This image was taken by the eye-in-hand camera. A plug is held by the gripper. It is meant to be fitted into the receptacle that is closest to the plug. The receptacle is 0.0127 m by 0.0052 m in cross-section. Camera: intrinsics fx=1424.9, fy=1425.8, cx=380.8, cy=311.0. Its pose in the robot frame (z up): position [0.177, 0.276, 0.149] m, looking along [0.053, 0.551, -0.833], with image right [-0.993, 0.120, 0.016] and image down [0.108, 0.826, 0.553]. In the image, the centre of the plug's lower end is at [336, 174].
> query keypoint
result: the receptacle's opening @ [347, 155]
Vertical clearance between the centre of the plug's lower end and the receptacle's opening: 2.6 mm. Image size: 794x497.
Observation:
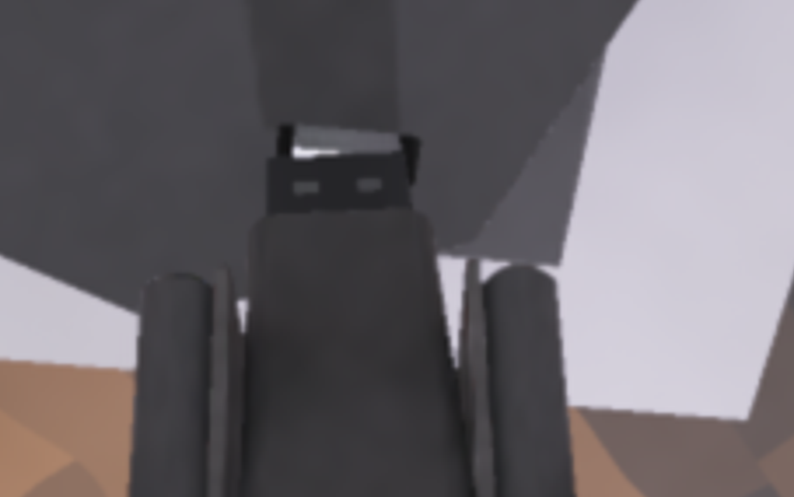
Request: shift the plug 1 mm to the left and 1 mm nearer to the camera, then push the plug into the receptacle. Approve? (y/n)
No. That move goes the wrong way. Tilt the plug's tail end 2.5° to the left and 2.2° nearer to the camera, pivoting on its leading end. Roll it 7.6° clockwise, as seen from its tail end. Shift the plug 1 mm to the right and 1 mm nearer to the camera. Then push it straight in.
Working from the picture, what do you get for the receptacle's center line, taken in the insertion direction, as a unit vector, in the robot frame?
[0.00, 0.00, -1.00]
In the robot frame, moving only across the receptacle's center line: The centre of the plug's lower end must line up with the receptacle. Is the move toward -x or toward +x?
-x
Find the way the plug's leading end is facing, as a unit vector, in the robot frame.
[0.04, -0.04, -1.00]
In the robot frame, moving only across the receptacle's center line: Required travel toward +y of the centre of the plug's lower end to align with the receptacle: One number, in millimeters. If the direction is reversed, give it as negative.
0
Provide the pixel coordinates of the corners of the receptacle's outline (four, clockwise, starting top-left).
[278, 122], [421, 136], [414, 188], [274, 175]
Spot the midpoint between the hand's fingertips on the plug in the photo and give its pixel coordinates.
[352, 333]
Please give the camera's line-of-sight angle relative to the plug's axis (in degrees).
30.4°
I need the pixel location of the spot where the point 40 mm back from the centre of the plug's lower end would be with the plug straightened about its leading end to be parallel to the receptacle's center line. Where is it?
[330, 469]
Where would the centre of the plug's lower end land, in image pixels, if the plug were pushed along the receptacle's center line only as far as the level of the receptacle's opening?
[336, 161]
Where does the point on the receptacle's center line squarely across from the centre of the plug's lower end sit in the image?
[347, 169]
